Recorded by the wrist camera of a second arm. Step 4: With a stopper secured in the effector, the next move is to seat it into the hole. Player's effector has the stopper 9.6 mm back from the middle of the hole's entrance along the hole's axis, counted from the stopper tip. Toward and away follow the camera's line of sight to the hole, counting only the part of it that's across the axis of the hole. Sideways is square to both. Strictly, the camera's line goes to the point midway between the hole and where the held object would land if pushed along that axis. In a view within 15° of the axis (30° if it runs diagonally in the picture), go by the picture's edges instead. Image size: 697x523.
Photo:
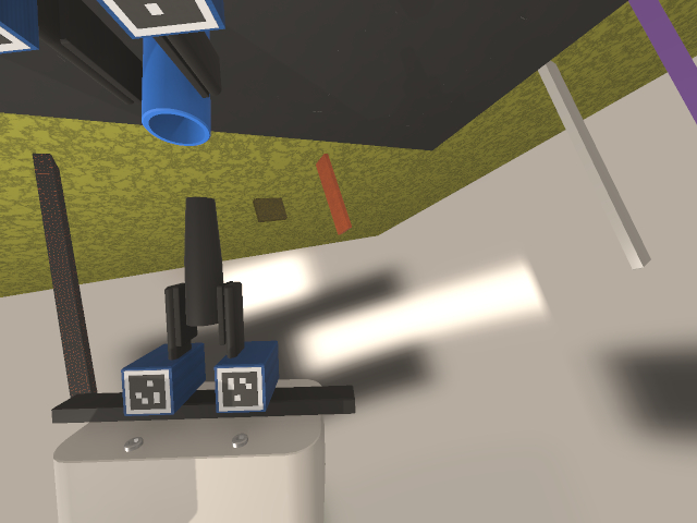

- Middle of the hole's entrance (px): [178, 130]
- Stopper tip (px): [200, 199]
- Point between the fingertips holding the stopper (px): [205, 283]
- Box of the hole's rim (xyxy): [148, 113, 204, 143]
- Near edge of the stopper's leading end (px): [201, 196]
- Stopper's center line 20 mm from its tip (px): [203, 253]
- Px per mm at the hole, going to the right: 4.2
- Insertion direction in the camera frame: [-0.08, -0.99, 0.14]
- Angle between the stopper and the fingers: 0 degrees
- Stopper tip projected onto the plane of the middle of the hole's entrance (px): [200, 174]
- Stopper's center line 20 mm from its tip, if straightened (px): [201, 252]
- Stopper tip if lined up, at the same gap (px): [177, 162]
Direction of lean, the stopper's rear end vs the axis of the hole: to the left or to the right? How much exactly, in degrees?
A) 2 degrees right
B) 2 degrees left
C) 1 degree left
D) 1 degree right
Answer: A
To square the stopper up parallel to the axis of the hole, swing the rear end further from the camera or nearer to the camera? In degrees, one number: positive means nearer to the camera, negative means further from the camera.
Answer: 11
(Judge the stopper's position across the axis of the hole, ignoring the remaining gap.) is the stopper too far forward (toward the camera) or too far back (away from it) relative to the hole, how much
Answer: too far back, 27 mm
